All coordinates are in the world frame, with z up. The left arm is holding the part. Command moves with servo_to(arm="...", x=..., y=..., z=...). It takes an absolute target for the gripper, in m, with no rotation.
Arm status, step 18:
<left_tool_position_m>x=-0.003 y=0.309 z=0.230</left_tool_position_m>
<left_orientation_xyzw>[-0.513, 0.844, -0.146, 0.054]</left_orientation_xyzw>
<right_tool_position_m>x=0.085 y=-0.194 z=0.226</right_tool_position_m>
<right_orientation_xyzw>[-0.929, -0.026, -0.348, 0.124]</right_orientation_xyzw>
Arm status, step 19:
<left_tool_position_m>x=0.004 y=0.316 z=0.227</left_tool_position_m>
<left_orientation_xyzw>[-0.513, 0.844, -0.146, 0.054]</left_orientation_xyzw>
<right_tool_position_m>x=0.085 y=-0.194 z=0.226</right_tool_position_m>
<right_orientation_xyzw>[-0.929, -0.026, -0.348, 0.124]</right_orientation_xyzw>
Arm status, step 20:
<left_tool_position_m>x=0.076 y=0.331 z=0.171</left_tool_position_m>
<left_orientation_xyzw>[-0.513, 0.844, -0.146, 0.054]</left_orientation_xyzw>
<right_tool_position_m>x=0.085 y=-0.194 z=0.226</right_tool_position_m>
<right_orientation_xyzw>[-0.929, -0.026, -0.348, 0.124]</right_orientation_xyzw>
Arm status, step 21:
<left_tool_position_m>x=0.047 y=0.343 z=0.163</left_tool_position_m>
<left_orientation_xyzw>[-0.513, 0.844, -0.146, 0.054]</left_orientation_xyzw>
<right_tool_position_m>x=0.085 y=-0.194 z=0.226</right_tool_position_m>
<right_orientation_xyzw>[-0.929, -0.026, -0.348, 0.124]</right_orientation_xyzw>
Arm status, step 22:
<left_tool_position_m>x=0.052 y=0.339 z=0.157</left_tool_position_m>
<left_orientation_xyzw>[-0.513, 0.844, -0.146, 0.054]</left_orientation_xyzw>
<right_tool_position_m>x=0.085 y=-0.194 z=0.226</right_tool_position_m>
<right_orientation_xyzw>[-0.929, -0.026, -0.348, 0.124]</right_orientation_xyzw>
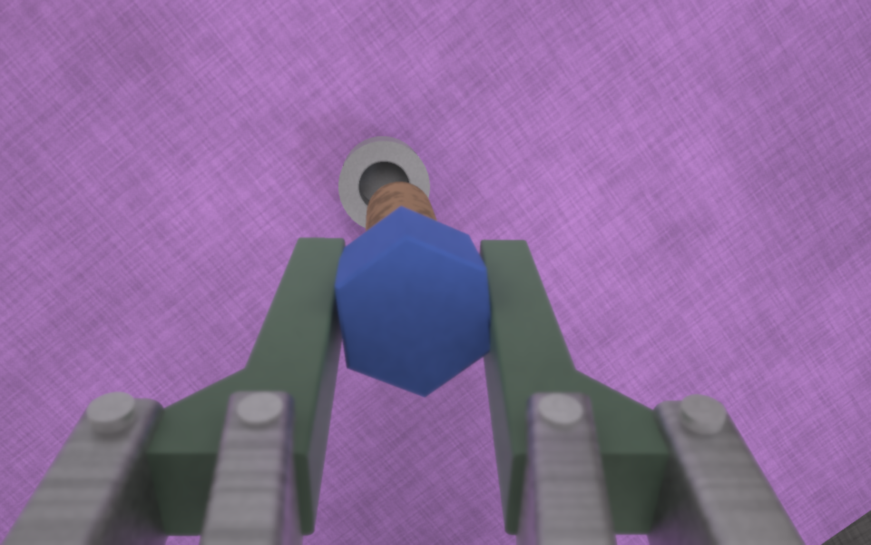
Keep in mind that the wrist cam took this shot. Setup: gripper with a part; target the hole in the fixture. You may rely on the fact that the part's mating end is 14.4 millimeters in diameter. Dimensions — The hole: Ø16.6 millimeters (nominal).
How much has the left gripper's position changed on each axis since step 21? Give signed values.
x=0.005 y=-0.004 z=-0.006

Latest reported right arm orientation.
[-0.929, -0.026, -0.348, 0.124]

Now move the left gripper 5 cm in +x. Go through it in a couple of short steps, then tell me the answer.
Now at x=0.052 y=0.339 z=0.157
Move by x=0.050 y=0.000 z=0.000
x: 0.052 + 0.050 = 0.102
y: 0.339 + 0.000 = 0.339
z: 0.157 + 0.000 = 0.157
So: servo_to(arm="left", x=0.102, y=0.339, z=0.157)
